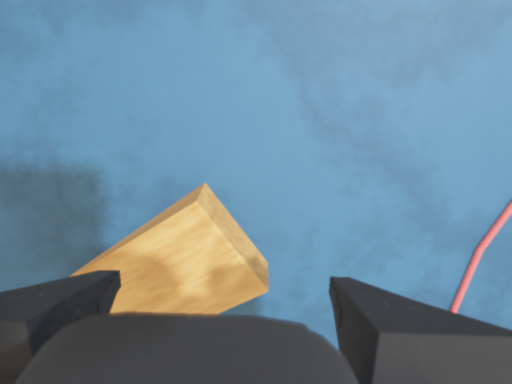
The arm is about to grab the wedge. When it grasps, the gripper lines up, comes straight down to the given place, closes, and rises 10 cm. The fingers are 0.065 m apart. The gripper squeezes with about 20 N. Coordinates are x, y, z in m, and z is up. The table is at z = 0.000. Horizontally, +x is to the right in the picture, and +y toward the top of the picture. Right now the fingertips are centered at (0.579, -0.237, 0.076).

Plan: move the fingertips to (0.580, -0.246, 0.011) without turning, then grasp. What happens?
A finger hits the wedge on the way in.

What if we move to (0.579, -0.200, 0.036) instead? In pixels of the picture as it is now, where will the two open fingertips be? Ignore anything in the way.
(145, 133) and (318, 138)

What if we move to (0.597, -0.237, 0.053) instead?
(190, 244) and (369, 249)

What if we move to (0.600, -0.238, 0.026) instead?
(208, 218) and (360, 222)
